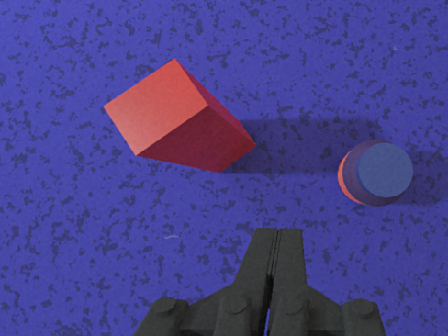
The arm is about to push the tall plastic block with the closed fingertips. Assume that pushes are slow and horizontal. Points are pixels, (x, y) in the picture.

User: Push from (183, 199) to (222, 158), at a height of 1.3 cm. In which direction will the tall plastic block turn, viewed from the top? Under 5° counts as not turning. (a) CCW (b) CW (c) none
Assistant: a
